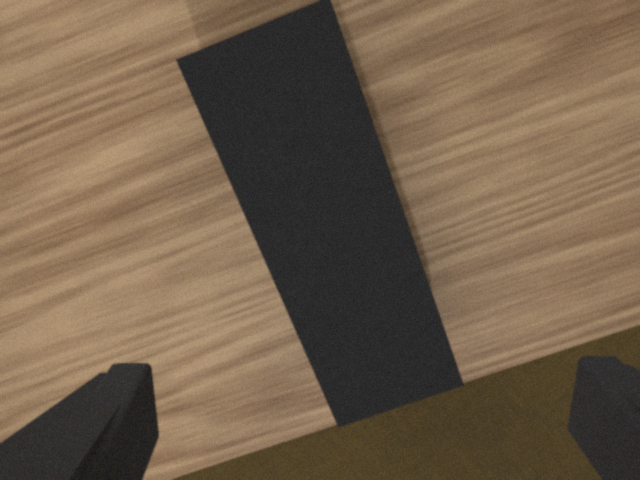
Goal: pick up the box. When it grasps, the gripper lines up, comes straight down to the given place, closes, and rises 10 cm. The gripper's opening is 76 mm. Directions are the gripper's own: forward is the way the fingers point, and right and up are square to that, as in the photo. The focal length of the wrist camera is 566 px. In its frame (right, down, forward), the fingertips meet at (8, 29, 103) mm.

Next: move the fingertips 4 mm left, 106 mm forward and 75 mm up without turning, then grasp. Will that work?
No.

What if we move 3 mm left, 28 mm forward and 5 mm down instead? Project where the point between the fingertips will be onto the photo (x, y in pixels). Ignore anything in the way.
(341, 344)

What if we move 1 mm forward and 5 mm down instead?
(364, 418)
